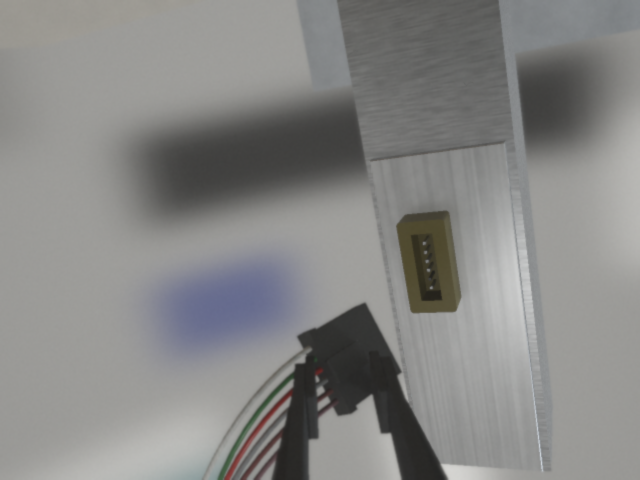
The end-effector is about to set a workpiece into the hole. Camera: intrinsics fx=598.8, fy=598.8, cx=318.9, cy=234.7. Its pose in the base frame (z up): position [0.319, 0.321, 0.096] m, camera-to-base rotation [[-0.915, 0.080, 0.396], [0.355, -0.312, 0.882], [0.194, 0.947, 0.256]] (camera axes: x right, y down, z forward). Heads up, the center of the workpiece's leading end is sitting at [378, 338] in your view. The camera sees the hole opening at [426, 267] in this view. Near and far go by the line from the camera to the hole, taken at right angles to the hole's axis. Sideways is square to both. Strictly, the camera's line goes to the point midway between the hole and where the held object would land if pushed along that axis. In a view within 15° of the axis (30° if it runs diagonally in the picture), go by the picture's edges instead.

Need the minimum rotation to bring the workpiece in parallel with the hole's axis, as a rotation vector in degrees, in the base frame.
[1, 0, -27]
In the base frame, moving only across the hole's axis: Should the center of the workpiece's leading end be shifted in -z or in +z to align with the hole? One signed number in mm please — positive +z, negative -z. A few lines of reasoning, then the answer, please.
Move right ≈ 1.8 mm, along [-0.81, 0.00, 0.58]
Move away from the camera ≈ -10.7 mm, along [0.58, 0.00, 0.81]
z: 1.8 × 0.58 + -10.7 × 0.81 = -7.6 mm
=> -7.6
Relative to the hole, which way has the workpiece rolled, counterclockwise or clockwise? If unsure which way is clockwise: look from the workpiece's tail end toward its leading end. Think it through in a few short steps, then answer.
Across its leading end, its midline runs from [360, 303] to [396, 373]
Matched to the hole, that would run from [371, 303] to [385, 372]
So it's rolled about 25° counterclockwise
=> Counterclockwise
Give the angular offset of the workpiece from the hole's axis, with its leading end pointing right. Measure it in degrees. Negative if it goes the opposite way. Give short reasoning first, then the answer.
Leading end at [378, 338]
10 mm back along its center line: [348, 358]
If it were straight, that would be at [365, 359]
The difference has a component of 16.5 px left
At about 4.6 px/mm, that's 16.5 / 4.6 = 3.6 mm
Its tail end leans asin(3.6 / 10) = 21° that way, so its leading end points right
=> 21
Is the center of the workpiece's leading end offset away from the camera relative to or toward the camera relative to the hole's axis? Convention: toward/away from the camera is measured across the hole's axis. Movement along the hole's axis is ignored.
Away
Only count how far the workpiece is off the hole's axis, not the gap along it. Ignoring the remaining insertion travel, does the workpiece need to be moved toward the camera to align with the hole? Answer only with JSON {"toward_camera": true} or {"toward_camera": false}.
{"toward_camera": true}
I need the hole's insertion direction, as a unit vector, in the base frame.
[0.00, 1.00, 0.00]
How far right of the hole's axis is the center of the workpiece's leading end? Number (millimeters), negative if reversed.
-1.8
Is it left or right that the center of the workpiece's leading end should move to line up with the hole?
Right
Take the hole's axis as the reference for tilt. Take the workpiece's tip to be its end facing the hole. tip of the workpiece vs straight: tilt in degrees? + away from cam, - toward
-17°
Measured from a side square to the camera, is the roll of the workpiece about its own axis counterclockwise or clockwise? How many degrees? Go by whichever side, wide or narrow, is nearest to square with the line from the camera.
Clockwise, 9°
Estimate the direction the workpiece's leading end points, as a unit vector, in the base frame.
[-0.45, 0.89, -0.02]
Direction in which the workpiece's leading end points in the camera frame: [0.73, -0.33, 0.60]
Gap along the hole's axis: 24.4 mm
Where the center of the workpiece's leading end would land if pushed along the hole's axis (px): [402, 296]
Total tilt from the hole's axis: 27°
